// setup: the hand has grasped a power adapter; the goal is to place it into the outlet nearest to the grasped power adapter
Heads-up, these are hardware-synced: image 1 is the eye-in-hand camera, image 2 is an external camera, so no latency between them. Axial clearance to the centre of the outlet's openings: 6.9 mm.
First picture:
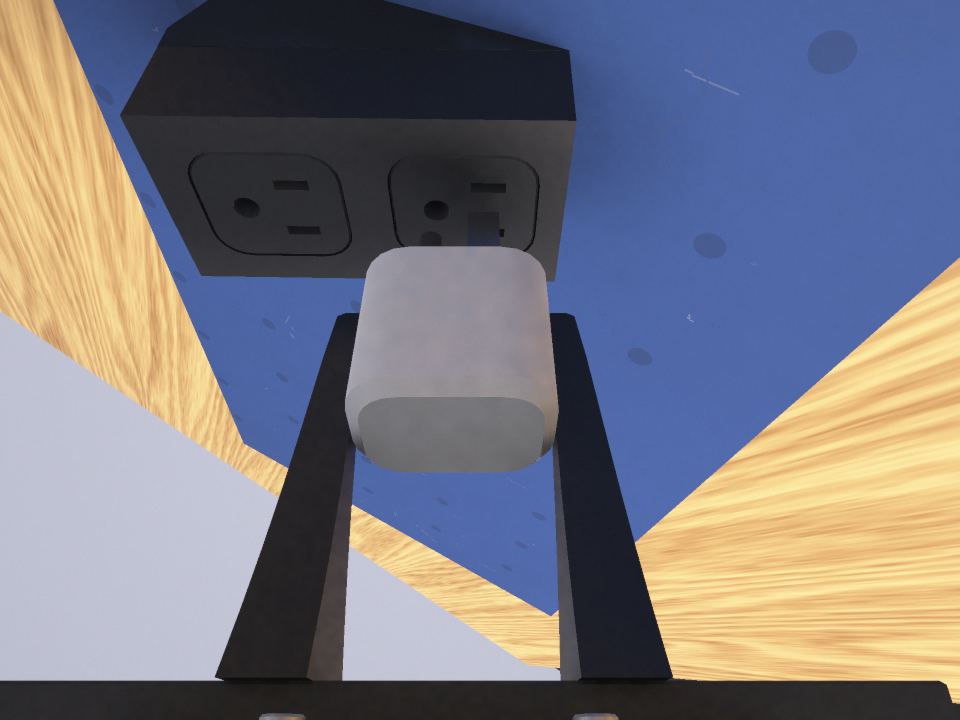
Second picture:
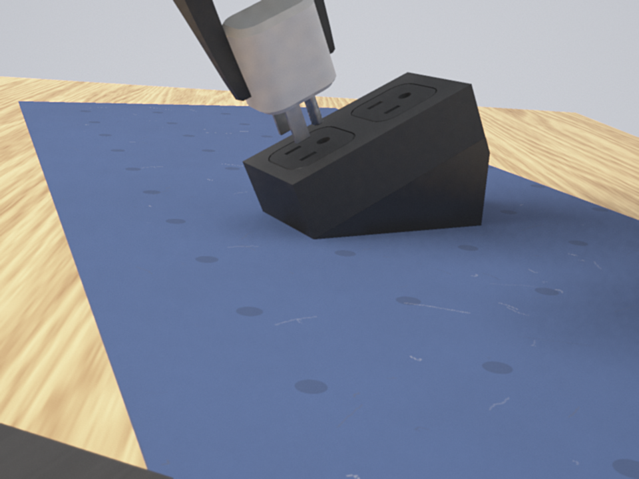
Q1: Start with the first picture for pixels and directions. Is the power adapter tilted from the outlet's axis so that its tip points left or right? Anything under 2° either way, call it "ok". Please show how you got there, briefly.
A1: Tip at (458, 238)
50 mm back along its center line: (452, 435)
If it were straight, that would be at (447, 452)
The difference has a component of 4.4 px right
At about 6.1 px/mm, that's 4.4 / 6.1 = 0.7 mm
Its back end leans asin(0.7 / 50) = 1° that way, so its tip points left
=> ok

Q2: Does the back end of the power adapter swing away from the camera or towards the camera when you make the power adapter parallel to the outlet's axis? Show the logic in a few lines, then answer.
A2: If it were straight, the power adapter would be seen about 45° from end-on
It's seen about 38° from end-on
Its back end leans 45 - 38 = 7° towards the camera, so its tip points away from the camera
=> away

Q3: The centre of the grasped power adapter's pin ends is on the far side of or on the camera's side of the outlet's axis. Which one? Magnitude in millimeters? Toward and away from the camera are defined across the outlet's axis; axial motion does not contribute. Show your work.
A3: The first picture: tip at (458, 238), outlet at (464, 211)
The second picture: tip at (305, 130), outlet at (311, 147)
Let g be the gap along the axis, d the offset away from the first picture's camera, and s the offset to the right in the first picture
s ≈ -0.8 mm
In the first picture it looks 5.8 mm out along the axis: 0.67 g + 0.74 d = 5.8
In the second picture it looks 7.1 mm out along the axis: 0.93 g + 0.34 d - 0.12 s = 7.1
Solving: g = 7.0 mm, d = 1.5 mm
=> 1.5 mm to the far side
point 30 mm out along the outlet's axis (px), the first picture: (458, 320)
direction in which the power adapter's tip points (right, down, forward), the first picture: [0.00, -0.75, 0.66]
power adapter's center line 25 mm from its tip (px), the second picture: (286, 72)
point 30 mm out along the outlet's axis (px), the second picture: (285, 77)
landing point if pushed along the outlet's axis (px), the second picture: (311, 145)
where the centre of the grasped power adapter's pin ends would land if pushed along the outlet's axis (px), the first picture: (460, 216)
